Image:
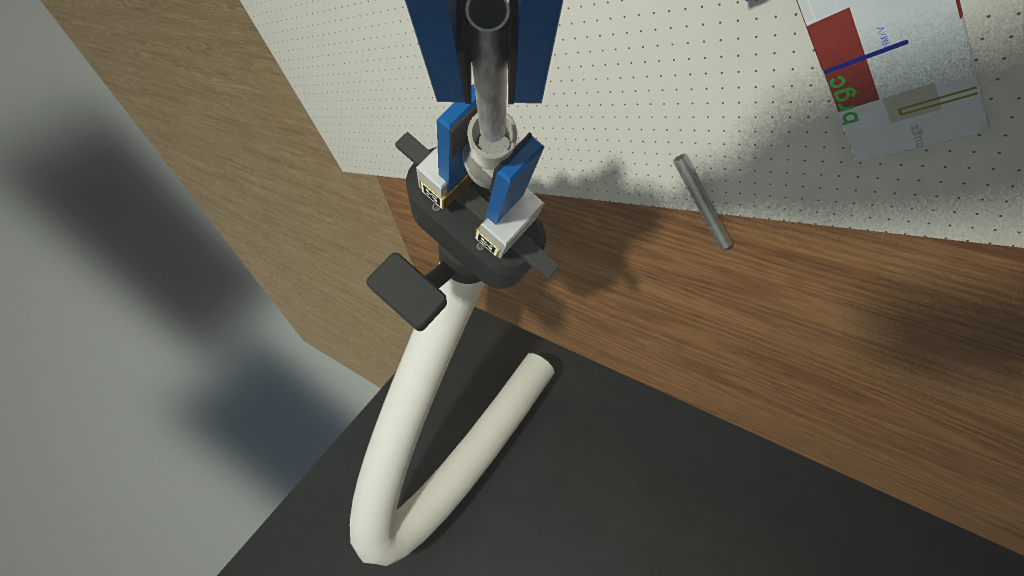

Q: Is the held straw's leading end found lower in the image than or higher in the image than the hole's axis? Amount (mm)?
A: Lower, 1 mm

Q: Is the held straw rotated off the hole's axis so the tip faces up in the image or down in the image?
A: Down

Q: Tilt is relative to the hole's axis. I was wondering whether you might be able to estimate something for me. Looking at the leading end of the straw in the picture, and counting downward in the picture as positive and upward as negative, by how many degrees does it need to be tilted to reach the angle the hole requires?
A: -8°
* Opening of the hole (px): [492, 133]
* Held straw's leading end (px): [492, 129]
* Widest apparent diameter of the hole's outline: 42 px
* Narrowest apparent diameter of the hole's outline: 41 px
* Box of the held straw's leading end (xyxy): [479, 116, 505, 142]
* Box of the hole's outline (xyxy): [471, 112, 512, 154]
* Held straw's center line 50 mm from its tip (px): [489, 62]
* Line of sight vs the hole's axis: 10 degrees
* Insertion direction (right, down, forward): [-0.04, -0.12, 0.99]
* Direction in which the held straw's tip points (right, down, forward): [-0.02, 0.03, 1.00]
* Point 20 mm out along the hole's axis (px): [492, 121]

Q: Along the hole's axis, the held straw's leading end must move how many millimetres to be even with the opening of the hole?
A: Hard to tell when looking along the axis: about 0 to 18 mm. A side view would settle it.
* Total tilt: 8 degrees
